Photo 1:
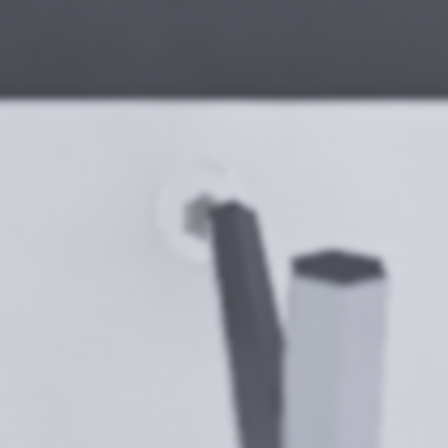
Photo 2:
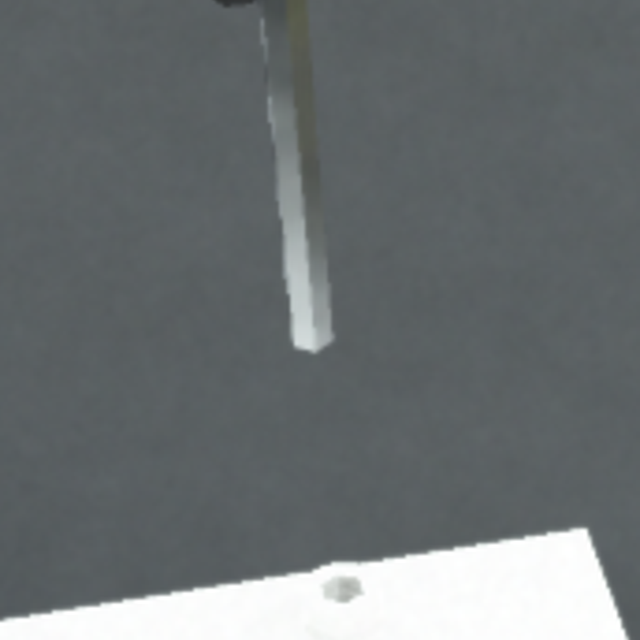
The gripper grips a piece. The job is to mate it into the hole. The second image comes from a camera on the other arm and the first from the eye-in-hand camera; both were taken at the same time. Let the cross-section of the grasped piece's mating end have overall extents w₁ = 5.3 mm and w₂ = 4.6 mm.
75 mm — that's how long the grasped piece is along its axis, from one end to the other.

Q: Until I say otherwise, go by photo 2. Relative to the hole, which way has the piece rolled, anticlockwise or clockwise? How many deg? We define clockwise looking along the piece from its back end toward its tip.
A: 0°
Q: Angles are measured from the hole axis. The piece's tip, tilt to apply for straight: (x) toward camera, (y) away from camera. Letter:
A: x
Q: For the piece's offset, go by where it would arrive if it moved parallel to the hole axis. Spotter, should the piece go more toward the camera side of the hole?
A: Yes
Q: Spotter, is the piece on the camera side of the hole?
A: No
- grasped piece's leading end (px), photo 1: (231, 223)
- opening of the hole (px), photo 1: (206, 217)
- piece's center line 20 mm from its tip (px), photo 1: (247, 313)
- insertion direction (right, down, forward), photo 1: [0.00, -0.06, 1.00]
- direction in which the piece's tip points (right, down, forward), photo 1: [0.02, -0.30, 0.95]
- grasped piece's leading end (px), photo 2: (311, 336)
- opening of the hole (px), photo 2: (341, 588)
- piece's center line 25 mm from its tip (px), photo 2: (299, 189)
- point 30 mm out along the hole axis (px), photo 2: (323, 400)
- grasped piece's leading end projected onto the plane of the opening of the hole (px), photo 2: (334, 569)
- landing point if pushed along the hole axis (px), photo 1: (203, 181)
